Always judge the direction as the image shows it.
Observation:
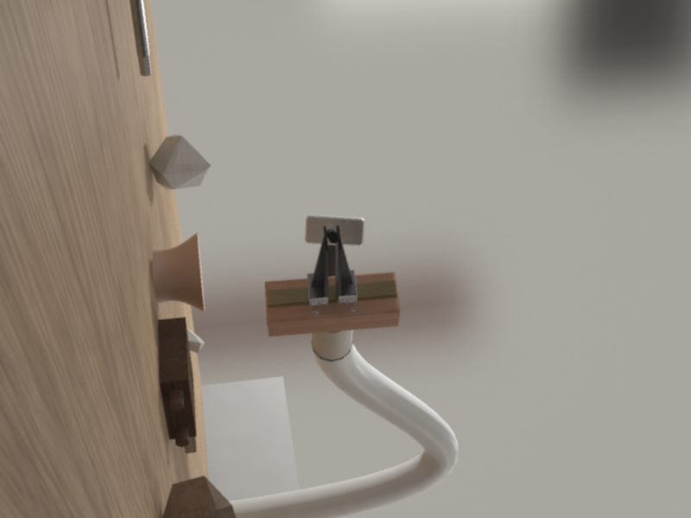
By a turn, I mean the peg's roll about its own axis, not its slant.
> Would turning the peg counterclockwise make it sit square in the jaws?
No
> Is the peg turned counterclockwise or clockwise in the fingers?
Counterclockwise
